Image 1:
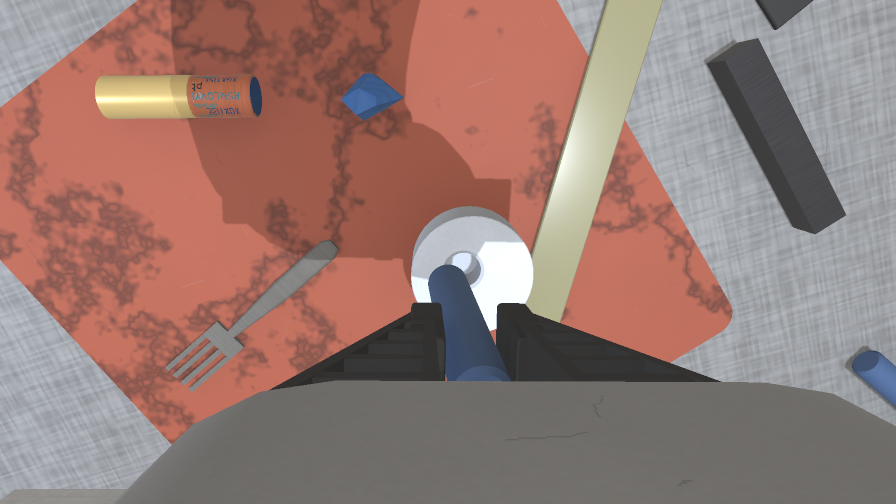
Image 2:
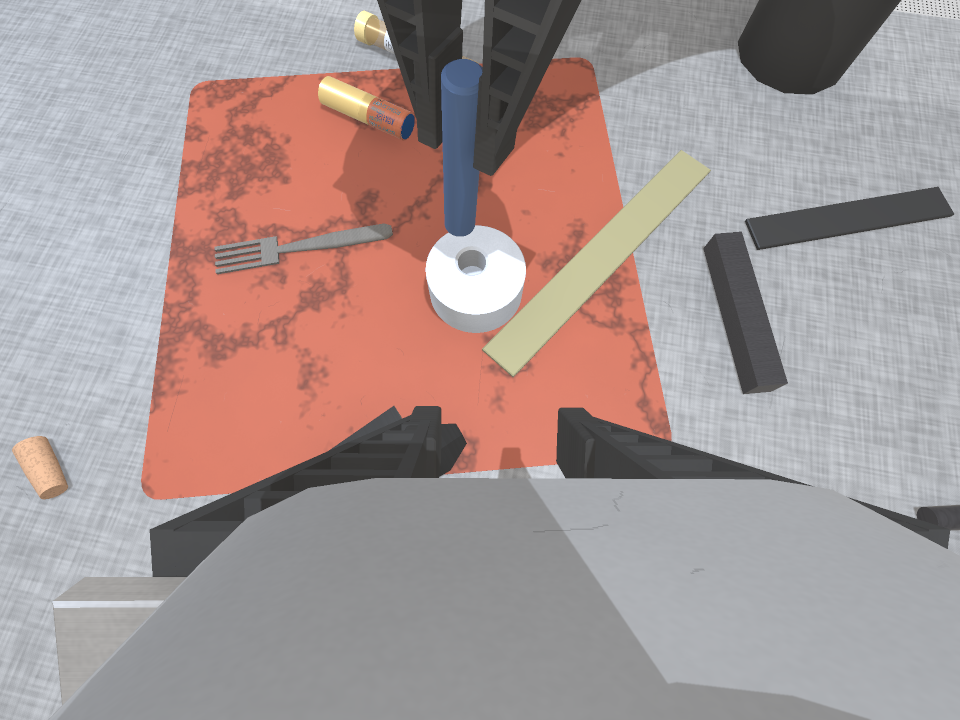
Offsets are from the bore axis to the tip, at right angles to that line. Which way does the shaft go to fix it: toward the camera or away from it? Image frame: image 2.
Toward the camera, 6.6 mm.

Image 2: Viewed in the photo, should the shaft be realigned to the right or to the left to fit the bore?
Right

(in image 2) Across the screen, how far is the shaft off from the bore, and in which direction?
5.7 mm to the left

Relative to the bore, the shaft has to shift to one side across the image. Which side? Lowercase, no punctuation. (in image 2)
right

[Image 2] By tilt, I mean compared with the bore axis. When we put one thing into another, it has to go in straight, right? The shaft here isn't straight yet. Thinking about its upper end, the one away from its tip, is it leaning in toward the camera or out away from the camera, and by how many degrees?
In toward the camera, 2 degrees.

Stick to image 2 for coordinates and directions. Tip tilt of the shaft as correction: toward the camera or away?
As correction, the tip should be tilted 2° toward the camera.

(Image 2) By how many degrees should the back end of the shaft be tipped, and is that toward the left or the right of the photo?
3°, toward the left.
